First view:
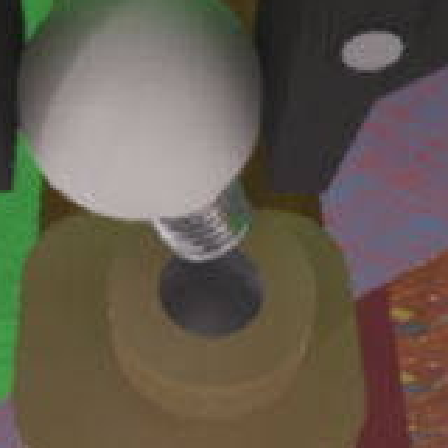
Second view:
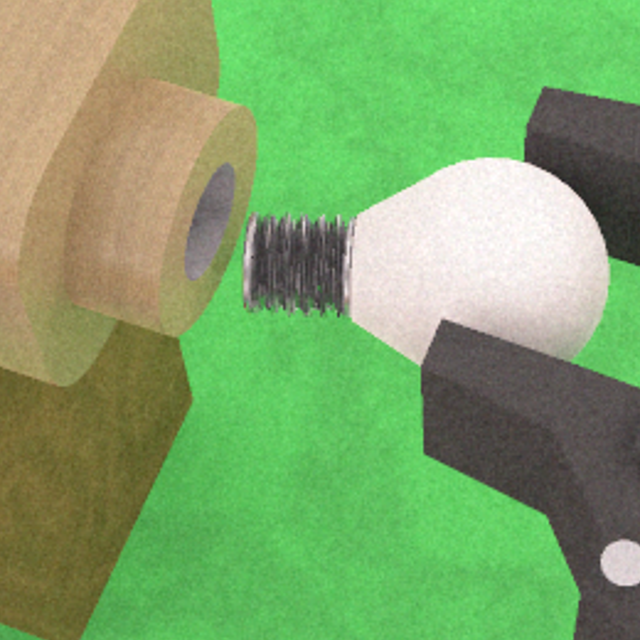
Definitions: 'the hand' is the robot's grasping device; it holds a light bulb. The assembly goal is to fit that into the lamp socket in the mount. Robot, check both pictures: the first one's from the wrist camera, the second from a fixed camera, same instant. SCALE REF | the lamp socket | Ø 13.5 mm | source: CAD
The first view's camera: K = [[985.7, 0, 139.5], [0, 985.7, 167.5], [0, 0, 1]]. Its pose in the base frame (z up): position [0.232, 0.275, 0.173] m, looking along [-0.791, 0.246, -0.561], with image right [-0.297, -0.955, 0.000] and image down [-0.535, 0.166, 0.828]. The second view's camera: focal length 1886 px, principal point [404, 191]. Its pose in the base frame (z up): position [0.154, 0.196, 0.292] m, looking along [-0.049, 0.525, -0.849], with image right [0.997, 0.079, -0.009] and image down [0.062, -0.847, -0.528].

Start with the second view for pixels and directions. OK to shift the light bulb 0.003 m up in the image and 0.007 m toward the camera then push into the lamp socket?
Not yet. Swing the light bulb's tail end 15 degrees down in the image and 7 degrees toward the camera, pivoting on its leading end. Then make that move, and slide it straight in.
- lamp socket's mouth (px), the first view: [211, 288]
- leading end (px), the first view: [205, 221]
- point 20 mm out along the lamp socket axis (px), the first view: [218, 204]
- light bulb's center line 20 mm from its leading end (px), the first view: [159, 134]
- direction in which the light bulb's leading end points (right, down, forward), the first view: [0.31, 0.53, 0.79]
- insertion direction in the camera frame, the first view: [0.02, 0.56, 0.83]
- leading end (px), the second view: [249, 262]
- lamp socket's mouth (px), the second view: [210, 221]
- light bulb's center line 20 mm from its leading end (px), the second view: [426, 271]
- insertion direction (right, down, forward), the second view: [-0.94, -0.29, 0.19]
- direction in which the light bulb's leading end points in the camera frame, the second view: [-1.00, -0.05, 0.05]
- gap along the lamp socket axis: 0.004 m
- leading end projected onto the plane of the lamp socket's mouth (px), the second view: [219, 252]
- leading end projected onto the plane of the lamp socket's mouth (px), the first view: [204, 235]
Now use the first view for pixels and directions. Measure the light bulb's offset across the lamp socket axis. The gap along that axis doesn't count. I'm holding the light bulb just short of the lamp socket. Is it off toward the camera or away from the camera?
It's off away from the camera.
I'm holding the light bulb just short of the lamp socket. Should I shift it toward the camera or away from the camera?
I should shift it toward the camera.
